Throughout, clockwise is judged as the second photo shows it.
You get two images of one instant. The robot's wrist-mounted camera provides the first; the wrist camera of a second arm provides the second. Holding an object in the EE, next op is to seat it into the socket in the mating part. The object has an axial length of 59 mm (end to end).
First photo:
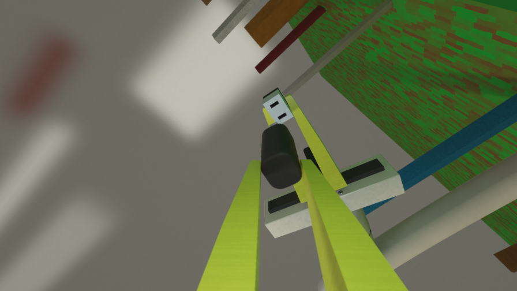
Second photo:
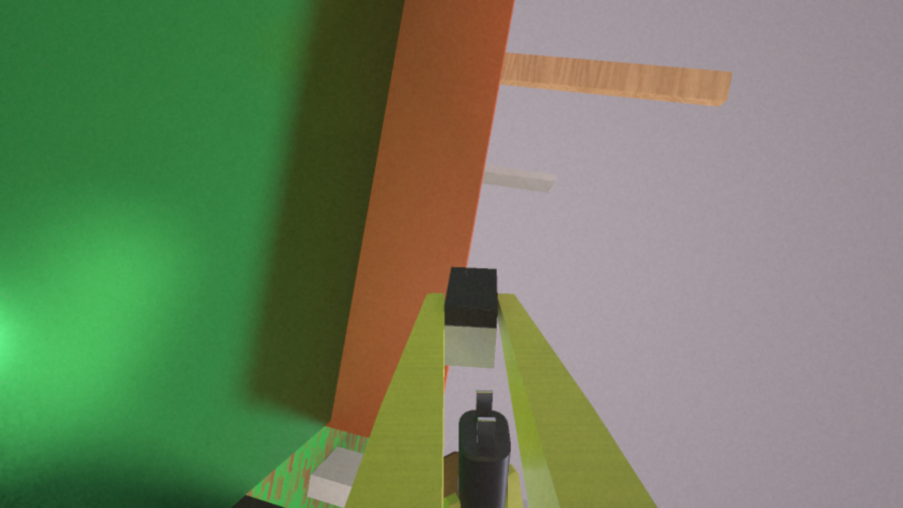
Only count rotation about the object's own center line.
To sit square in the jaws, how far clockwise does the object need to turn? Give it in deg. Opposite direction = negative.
-29
